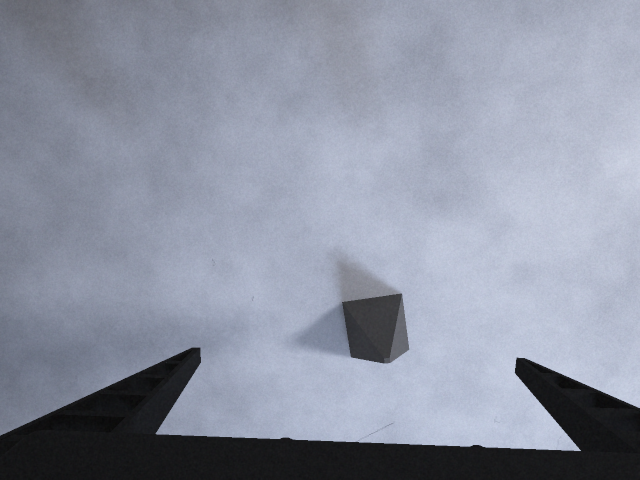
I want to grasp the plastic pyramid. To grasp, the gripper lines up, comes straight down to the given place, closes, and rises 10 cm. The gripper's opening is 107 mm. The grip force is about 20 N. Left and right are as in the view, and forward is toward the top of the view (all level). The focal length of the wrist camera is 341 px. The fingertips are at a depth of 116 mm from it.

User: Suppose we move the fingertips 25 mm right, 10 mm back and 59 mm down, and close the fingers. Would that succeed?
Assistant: No

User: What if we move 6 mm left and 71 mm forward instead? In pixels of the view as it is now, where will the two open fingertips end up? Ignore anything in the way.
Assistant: [169, 144] and [516, 149]

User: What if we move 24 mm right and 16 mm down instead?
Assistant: [276, 335] and [556, 344]

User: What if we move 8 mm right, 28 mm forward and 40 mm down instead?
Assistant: [249, 252] and [491, 258]

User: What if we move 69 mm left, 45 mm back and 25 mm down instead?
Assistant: [73, 419] and [313, 428]

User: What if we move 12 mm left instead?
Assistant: [165, 354] and [478, 364]

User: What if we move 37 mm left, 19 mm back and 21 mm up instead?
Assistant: [53, 448] and [419, 463]

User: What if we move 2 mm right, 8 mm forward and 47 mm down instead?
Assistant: [240, 291] and [466, 297]
